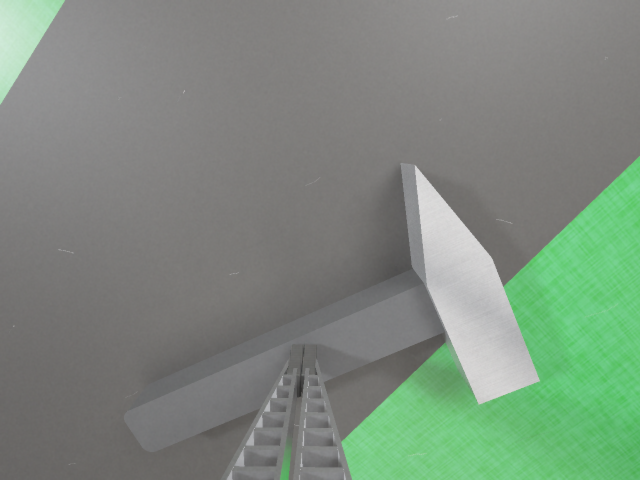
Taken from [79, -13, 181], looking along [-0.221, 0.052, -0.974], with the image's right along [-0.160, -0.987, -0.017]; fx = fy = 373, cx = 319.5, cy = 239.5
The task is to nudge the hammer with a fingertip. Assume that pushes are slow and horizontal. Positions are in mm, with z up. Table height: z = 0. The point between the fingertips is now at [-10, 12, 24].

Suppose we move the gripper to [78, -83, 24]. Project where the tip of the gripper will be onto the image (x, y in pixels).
[498, 127]

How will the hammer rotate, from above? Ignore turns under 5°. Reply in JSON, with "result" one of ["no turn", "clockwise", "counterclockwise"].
{"result": "clockwise"}
